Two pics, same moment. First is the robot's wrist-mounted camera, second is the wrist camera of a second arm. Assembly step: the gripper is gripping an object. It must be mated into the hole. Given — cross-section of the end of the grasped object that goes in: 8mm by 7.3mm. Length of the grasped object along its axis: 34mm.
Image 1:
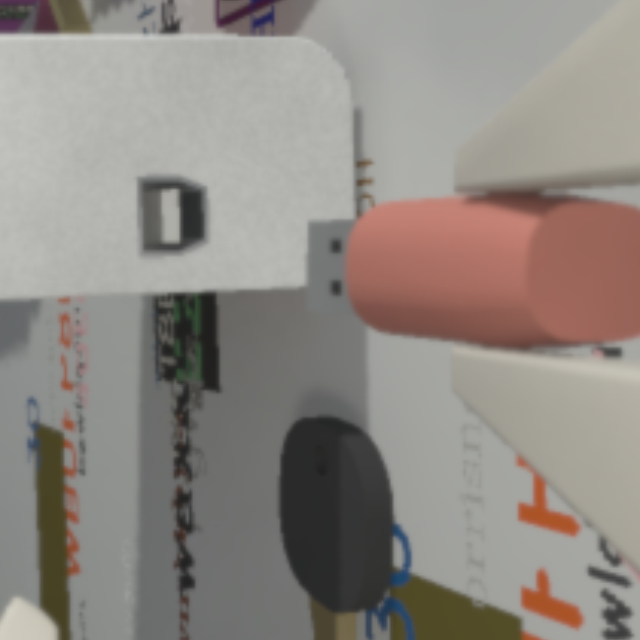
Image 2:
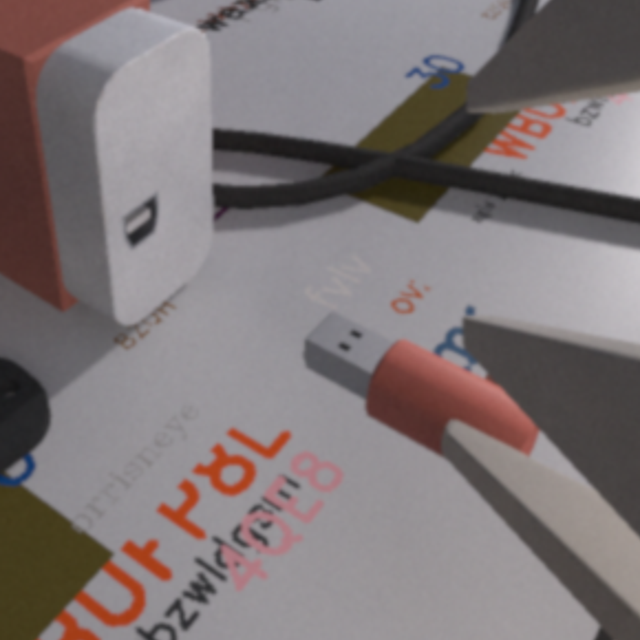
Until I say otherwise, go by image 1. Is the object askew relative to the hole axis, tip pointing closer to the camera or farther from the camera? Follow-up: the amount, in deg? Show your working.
If it were straight, the object would be seen about 28° from end-on
It's seen about 28° from end-on
Its rear end leans 28 - 28 = 0°
Answer: 0°
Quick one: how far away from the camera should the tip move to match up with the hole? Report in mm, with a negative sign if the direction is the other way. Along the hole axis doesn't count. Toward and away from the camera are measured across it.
0.0
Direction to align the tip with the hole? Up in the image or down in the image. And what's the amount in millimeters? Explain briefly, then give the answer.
Tip at (342, 266), hole at (173, 215)
Gap along the axis ≈ 42.1 mm
Pushed straight in, it lands at (174, 262)
Its miss has a component of 46.9 px down in the image
Scale that way ≈ 8.27 px/mm
Offset = 46.9 / 8.27 = 5.7 mm
Answer: Up, 5.7 mm
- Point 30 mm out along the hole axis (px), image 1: (281, 207)
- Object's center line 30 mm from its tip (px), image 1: (555, 271)
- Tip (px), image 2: (316, 341)
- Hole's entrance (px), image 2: (141, 223)
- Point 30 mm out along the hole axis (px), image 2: (274, 289)
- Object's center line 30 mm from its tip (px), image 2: (496, 435)
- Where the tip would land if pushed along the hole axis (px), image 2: (121, 238)
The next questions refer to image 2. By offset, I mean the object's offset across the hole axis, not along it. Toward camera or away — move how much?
3.7 mm away from the camera.
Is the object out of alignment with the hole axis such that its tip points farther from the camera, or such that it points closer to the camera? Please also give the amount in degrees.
0°
